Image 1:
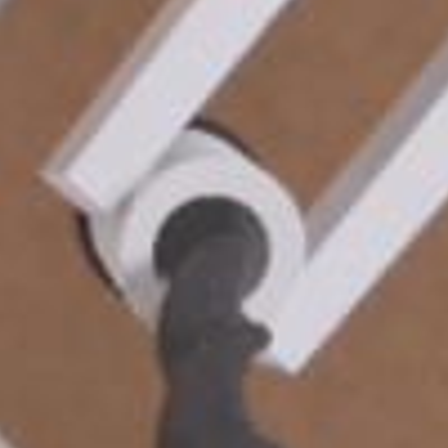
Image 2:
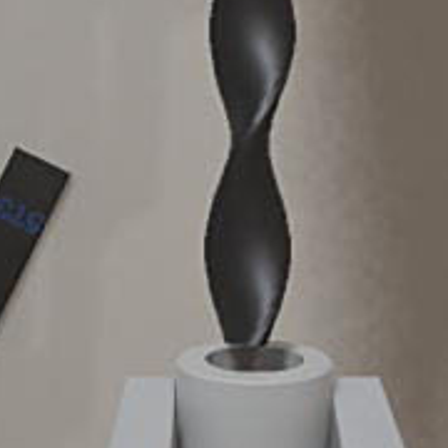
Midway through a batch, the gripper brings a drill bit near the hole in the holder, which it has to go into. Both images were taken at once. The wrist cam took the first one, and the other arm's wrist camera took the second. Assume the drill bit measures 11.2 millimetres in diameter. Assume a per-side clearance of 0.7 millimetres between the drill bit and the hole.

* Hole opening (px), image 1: [211, 253]
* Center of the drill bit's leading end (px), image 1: [211, 275]
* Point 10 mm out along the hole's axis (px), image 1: [228, 271]
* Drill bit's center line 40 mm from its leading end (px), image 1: [218, 424]
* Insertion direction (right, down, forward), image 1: [-0.13, -0.24, 0.96]
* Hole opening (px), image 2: [254, 358]
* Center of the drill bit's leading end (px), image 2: [245, 343]
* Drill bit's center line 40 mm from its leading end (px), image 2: [252, 30]
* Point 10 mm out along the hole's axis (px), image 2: [255, 281]
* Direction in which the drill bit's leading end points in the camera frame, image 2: [-0.02, 1.00, -0.02]
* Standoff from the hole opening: 1.6 mm
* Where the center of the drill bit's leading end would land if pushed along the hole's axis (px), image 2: [245, 355]
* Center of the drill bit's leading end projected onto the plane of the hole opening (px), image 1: [209, 272]

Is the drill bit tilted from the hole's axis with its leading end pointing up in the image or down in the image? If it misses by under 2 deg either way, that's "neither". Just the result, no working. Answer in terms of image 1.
Up

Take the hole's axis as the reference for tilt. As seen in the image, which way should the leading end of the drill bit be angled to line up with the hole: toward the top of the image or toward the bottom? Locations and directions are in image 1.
bottom

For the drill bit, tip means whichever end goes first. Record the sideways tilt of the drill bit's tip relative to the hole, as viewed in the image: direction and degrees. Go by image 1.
Right, 8°

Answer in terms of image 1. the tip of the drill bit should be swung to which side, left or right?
left

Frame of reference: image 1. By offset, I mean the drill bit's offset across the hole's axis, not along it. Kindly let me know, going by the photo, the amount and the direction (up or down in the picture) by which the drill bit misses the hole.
Down, 2.0 mm

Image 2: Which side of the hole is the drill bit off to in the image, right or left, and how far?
Left, 1.2 mm

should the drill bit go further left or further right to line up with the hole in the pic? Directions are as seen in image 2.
further right
